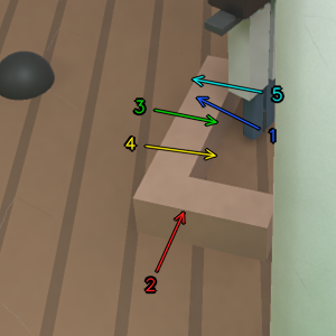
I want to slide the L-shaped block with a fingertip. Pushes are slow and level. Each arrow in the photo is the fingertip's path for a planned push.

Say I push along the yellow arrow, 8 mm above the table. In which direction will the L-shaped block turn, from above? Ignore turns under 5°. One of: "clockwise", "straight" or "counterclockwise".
clockwise
